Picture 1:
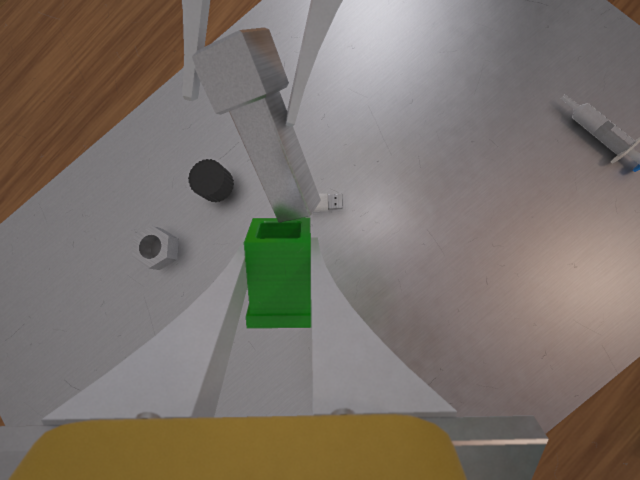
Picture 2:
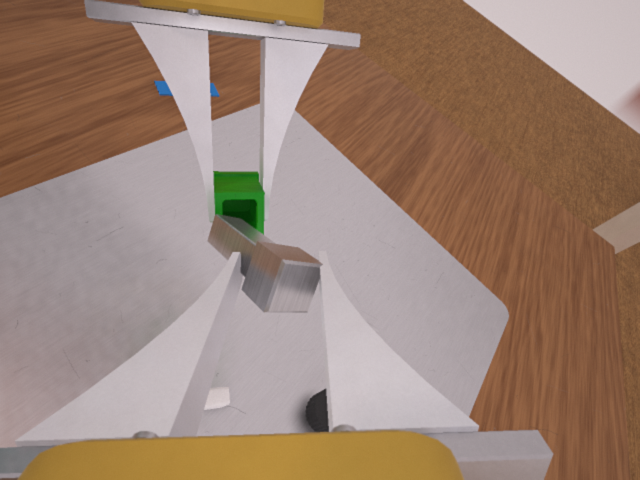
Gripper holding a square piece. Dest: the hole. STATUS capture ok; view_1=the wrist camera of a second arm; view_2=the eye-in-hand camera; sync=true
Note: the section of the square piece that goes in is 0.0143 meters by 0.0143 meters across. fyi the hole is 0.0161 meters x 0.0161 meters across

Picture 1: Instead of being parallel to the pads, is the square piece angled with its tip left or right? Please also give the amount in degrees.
Right, 35°
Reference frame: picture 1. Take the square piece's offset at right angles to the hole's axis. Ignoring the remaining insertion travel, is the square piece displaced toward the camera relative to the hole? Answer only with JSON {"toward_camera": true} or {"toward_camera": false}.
{"toward_camera": false}
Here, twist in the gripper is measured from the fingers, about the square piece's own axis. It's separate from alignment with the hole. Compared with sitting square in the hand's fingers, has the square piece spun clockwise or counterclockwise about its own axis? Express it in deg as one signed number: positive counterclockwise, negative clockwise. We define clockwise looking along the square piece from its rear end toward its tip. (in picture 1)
-24
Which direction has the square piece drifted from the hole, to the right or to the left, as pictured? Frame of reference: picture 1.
It has drifted to the right.
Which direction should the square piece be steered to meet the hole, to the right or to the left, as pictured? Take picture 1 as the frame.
It should be steered to the left.
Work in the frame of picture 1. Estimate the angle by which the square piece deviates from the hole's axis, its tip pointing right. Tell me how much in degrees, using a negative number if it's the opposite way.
20
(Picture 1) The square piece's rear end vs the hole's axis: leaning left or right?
Left
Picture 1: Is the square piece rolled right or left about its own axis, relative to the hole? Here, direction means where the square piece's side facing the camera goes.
Left
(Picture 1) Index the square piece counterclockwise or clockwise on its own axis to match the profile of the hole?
Counterclockwise
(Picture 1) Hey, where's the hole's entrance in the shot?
(279, 229)
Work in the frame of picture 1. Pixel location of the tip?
(300, 211)
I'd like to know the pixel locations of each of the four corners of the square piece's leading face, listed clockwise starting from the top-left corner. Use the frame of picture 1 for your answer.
(290, 207), (321, 199), (311, 216), (277, 223)
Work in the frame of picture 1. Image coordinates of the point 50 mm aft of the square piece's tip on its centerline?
(245, 79)
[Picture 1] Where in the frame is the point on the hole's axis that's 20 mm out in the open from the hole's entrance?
(277, 177)
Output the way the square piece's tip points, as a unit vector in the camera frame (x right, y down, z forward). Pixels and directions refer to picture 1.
[0.34, 0.85, 0.41]
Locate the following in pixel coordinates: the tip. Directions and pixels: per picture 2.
(224, 230)
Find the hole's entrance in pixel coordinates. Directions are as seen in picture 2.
(240, 215)
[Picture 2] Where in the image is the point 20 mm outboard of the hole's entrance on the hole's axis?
(244, 231)
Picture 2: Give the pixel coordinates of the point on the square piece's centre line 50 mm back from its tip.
(278, 274)
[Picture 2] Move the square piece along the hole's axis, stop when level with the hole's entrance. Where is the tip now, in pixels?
(224, 226)
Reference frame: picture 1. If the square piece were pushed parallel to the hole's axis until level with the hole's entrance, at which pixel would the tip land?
(300, 223)
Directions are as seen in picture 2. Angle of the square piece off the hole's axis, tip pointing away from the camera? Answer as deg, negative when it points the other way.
-3
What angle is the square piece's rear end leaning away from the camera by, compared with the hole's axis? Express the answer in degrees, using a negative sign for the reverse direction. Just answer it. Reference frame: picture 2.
3
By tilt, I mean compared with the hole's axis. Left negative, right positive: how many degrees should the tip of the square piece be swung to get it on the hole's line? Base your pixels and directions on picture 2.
20°
